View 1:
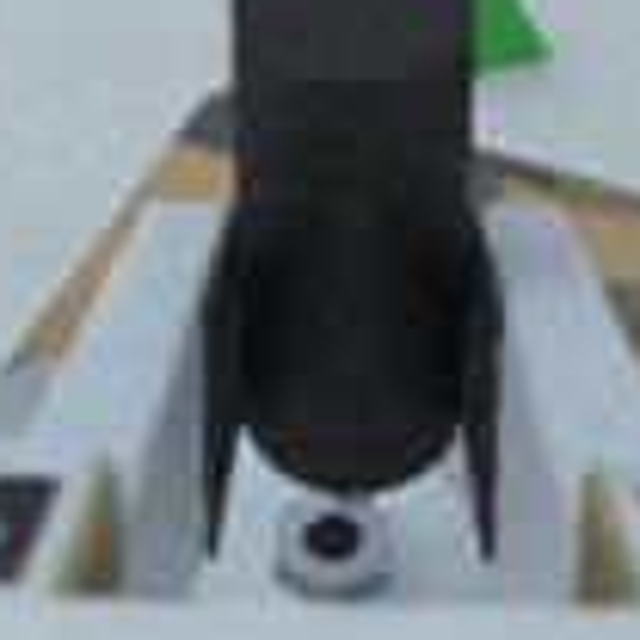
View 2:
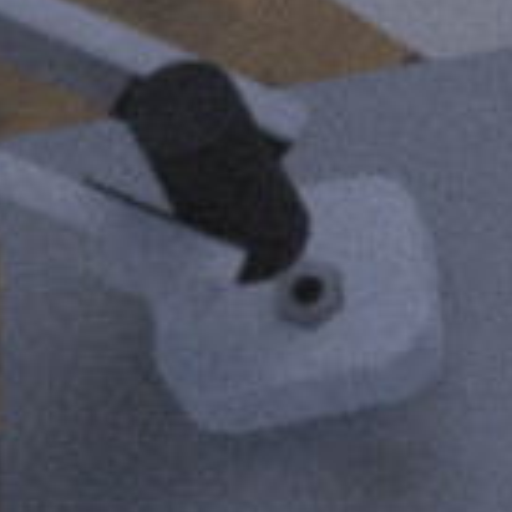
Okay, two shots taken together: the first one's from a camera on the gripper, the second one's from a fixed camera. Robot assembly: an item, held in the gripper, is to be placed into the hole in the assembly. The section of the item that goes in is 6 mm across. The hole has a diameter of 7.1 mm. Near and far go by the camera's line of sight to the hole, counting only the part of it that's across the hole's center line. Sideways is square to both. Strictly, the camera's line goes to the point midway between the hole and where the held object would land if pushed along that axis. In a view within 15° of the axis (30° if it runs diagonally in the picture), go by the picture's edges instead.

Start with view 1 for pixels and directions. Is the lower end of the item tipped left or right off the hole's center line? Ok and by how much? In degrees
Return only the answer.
right, 1 degree
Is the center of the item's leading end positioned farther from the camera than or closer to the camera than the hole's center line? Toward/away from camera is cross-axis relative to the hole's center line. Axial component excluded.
closer
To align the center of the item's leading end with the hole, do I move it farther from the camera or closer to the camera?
farther
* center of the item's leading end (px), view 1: (351, 489)
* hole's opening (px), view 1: (332, 535)
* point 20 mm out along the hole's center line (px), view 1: (334, 435)
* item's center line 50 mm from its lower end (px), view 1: (353, 174)
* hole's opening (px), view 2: (306, 288)
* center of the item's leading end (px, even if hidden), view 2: (271, 266)
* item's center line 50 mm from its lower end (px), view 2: (209, 155)
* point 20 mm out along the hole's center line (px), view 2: (284, 250)
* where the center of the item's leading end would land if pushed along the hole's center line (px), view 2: (287, 294)
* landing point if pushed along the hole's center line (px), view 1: (349, 560)
